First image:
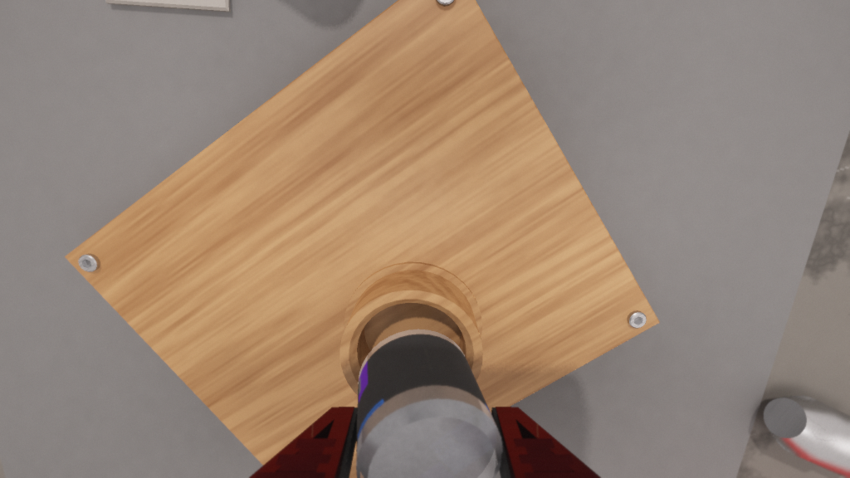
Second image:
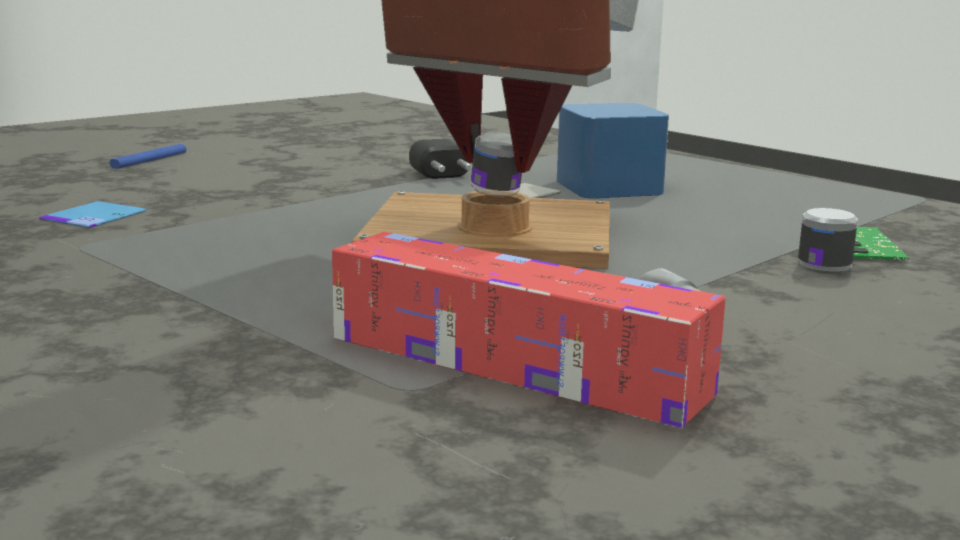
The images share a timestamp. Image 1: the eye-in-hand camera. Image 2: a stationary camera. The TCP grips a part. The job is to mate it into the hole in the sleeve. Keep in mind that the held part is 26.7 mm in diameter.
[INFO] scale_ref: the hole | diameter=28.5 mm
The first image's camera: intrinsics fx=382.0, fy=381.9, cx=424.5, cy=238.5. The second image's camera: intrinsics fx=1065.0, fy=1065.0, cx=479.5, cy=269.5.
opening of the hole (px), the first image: (411, 357)
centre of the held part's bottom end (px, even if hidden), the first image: (413, 374)
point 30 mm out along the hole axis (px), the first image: (405, 448)
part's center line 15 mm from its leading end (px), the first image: (422, 417)
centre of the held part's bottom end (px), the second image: (494, 189)
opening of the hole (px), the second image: (495, 197)
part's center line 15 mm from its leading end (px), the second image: (498, 163)
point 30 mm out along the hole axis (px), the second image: (496, 142)
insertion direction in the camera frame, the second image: [-0.02, 0.96, 0.29]
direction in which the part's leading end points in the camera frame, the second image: [-0.12, 0.91, 0.40]
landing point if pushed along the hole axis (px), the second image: (494, 198)
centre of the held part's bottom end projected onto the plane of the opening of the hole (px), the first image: (414, 363)
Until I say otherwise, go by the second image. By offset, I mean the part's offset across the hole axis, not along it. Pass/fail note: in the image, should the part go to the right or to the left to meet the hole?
To the right
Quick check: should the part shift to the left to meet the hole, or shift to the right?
It should shift to the right.
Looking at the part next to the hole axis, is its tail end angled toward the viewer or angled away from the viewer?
toward
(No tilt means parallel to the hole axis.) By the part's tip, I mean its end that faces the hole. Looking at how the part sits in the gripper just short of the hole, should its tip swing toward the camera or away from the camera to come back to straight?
Its tip should swing 6.2° toward the camera.
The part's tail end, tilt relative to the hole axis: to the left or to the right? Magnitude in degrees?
6.0° right
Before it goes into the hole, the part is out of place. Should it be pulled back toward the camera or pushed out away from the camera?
Pushed out
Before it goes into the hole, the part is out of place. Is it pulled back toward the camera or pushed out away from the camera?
Pulled back
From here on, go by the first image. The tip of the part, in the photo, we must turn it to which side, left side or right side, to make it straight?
right
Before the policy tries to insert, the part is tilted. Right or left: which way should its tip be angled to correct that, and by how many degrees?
Right, 8.7 degrees
